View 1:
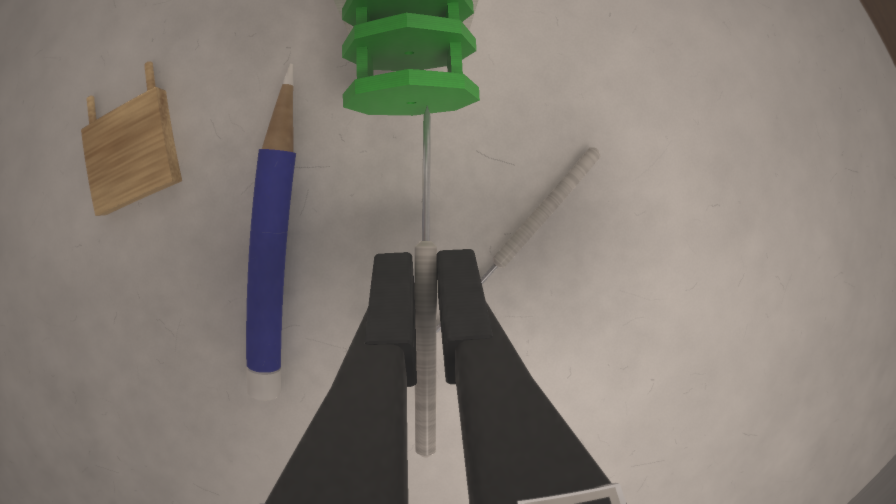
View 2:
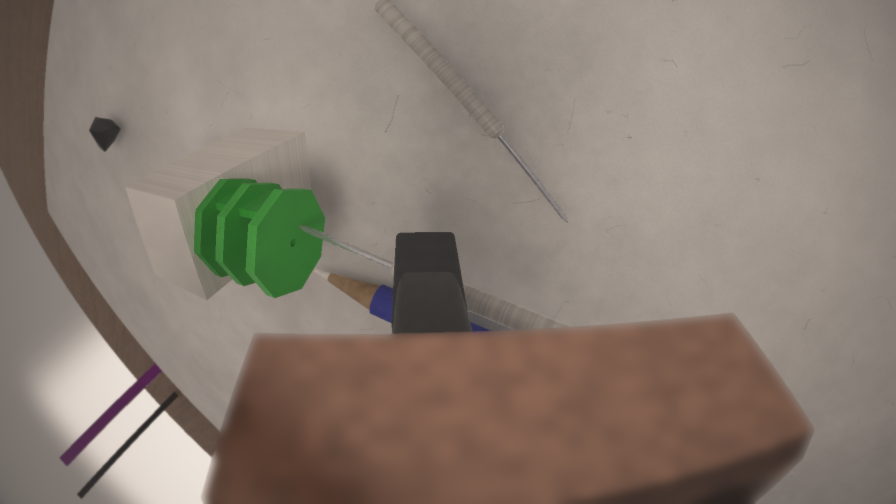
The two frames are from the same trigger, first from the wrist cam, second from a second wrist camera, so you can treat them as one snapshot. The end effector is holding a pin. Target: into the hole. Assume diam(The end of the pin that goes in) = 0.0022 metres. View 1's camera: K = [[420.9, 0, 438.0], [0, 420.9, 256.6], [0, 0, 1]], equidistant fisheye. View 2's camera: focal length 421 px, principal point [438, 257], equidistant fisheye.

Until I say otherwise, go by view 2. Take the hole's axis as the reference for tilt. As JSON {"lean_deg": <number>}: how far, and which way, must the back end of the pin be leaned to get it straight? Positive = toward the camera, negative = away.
{"lean_deg": -4.0}
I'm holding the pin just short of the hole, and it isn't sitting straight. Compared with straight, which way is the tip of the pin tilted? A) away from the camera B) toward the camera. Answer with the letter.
A
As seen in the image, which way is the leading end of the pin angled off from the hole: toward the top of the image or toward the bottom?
top
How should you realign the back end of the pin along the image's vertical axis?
Tilt it up
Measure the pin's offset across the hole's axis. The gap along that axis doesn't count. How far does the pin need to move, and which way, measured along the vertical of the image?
6 mm toward the bottom
